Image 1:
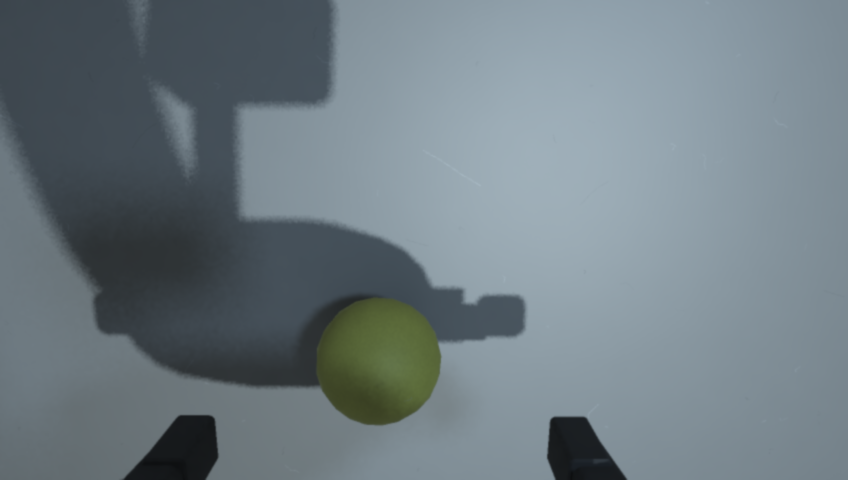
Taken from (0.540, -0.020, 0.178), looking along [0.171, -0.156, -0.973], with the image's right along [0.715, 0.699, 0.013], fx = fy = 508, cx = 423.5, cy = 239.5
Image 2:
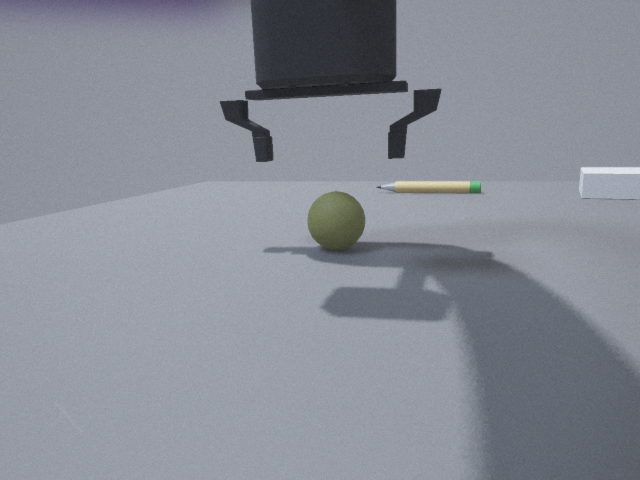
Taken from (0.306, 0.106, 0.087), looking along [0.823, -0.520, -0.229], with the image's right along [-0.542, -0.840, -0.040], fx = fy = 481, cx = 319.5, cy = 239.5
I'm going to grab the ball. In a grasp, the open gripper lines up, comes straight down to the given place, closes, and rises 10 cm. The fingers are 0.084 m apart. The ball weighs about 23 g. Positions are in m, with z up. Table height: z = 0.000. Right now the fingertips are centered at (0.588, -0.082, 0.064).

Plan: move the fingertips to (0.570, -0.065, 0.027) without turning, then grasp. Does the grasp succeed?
No.

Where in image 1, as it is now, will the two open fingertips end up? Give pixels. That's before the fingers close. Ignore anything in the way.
(251, 294) and (519, 296)

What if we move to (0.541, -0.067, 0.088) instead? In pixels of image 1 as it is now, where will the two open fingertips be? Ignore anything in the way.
(19, 308) and (468, 311)

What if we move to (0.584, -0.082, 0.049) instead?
(226, 394) and (524, 396)

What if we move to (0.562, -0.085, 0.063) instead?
(128, 377) and (466, 379)

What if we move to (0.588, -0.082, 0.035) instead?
(253, 380) and (524, 381)

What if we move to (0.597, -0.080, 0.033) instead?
(279, 389) and (544, 390)

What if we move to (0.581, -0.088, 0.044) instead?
(210, 393) and (498, 394)
